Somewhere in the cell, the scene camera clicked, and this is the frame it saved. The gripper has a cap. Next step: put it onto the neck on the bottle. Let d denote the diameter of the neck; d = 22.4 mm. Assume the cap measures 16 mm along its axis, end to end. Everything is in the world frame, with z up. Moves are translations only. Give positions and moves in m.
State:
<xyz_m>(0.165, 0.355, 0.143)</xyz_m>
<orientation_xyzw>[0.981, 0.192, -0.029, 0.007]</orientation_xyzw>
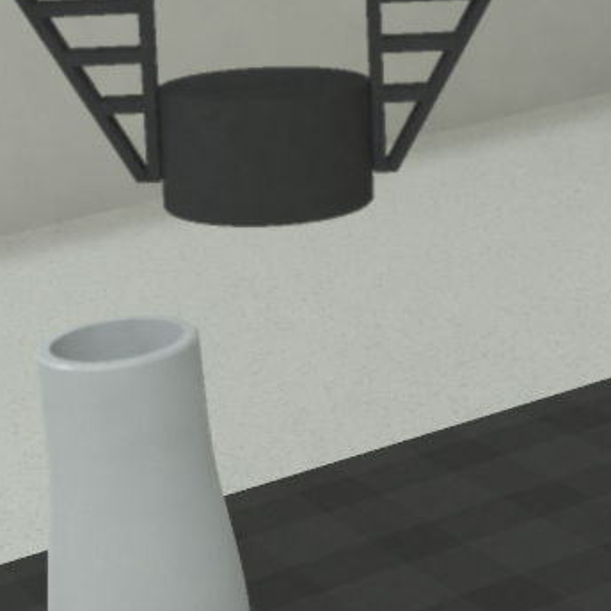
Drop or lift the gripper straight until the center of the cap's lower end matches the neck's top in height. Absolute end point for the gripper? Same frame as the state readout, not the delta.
(0.165, 0.355, 0.124)
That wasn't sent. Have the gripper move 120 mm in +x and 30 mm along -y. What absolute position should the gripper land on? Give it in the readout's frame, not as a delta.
(0.285, 0.325, 0.143)
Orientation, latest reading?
[0.981, 0.192, -0.029, 0.007]
